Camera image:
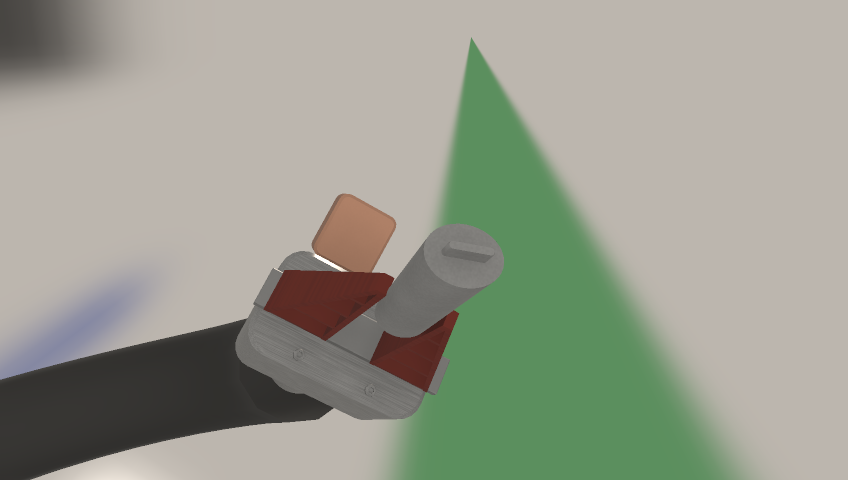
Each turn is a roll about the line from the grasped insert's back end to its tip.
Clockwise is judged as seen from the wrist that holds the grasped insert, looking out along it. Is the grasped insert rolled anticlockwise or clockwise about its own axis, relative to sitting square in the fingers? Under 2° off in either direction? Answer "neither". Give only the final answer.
clockwise
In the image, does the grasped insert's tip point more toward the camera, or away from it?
toward
